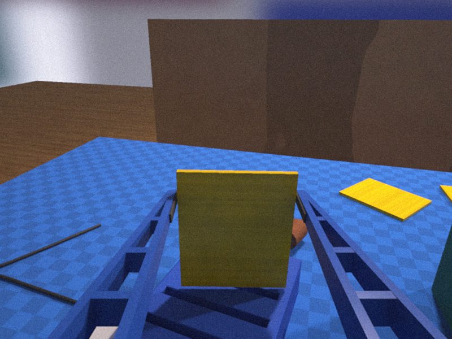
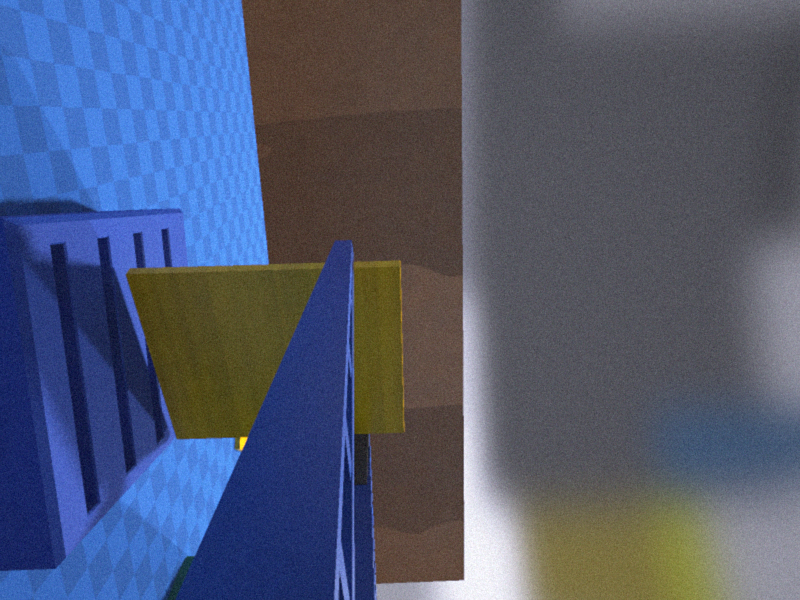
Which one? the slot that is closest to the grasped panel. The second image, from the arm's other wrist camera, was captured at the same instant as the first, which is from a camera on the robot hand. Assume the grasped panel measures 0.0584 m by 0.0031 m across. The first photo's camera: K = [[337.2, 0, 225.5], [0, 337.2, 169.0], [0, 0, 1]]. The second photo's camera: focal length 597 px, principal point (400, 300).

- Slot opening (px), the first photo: (227, 281)
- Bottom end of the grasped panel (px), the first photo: (233, 285)
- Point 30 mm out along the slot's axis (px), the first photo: (227, 238)
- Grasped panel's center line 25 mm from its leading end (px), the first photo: (234, 248)
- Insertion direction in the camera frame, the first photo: [-0.01, 0.92, 0.39]
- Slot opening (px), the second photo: (149, 339)
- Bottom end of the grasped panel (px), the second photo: (154, 361)
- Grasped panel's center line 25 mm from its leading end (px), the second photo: (243, 358)
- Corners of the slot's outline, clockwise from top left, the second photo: (133, 233), (141, 232), (164, 435), (157, 442)
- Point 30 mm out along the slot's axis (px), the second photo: (254, 335)
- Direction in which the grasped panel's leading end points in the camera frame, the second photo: [-1.00, 0.03, -0.01]
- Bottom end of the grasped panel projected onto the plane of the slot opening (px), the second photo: (145, 361)
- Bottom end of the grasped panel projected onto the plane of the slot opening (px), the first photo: (233, 288)

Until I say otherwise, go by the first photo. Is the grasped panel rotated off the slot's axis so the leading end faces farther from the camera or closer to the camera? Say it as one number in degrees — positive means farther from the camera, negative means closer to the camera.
0

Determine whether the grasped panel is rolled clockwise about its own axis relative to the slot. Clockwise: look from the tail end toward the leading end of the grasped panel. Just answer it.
No

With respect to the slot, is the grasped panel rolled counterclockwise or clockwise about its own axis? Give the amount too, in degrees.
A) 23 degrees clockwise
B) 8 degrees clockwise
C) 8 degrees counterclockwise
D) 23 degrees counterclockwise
D

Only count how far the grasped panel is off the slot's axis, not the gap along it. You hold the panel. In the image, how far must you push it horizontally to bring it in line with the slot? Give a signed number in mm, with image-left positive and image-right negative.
+4 mm

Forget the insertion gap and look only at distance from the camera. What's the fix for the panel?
Move it away from the camera.

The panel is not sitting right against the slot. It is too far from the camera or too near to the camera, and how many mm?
Too near to the camera, by 6 mm.
